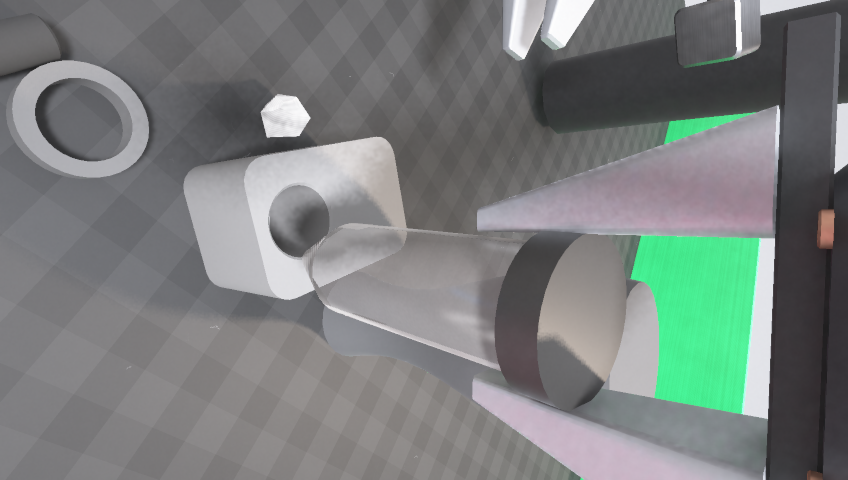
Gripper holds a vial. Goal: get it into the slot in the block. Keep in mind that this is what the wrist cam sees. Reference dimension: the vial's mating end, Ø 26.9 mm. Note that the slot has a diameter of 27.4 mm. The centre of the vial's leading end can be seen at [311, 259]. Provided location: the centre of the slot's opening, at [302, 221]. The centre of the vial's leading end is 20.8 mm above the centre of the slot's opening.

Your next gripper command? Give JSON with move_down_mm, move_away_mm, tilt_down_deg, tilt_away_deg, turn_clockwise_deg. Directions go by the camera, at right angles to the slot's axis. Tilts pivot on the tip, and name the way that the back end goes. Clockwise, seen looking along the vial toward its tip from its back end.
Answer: {"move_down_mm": -13.2, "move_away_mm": 11.0, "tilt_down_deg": -3, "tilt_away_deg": 7, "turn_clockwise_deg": 0}
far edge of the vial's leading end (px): [319, 259]
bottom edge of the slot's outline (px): [300, 257]
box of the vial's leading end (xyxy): [302, 249, 319, 269]
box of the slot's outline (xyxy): [270, 185, 330, 257]
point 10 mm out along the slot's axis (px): [319, 221]
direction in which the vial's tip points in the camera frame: [-0.68, -0.08, 0.72]
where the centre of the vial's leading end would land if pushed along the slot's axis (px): [275, 255]
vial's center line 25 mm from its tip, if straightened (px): [363, 264]
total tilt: 8°
